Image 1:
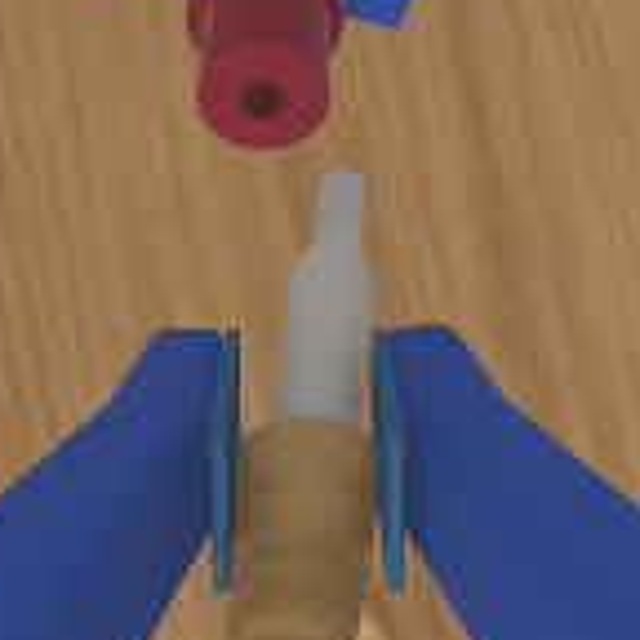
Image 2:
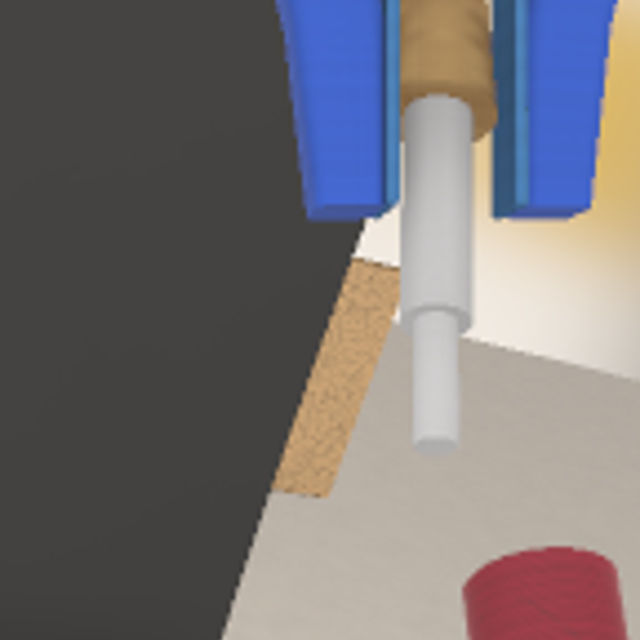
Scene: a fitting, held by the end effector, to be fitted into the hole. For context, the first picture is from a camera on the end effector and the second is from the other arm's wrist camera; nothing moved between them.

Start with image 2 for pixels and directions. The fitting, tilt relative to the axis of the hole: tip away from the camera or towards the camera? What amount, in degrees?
Away, 2 deg
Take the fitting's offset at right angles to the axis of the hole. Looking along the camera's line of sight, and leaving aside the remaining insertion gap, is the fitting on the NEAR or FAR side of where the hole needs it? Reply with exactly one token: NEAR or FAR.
NEAR
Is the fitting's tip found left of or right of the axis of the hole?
Left
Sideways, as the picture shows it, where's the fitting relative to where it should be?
Too far left
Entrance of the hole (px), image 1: (263, 101)
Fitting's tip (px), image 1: (343, 186)
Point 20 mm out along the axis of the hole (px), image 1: (260, 253)
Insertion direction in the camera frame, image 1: [-0.03, -0.74, 0.68]
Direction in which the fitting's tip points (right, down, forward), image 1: [0.06, -0.69, 0.72]
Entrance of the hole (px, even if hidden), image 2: (539, 578)
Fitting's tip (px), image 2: (435, 446)
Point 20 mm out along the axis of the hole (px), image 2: (508, 358)
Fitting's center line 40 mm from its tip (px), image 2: (438, 51)
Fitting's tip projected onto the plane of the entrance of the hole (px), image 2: (451, 582)
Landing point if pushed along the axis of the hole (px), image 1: (340, 100)
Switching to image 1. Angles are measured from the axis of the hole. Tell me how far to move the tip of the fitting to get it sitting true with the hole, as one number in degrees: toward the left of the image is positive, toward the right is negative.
5°
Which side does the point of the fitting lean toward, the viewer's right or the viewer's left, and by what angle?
The viewer's right, 5°
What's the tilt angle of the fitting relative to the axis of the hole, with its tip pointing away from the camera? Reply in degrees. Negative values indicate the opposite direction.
3
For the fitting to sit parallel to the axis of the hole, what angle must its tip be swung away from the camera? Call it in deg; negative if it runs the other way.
-3
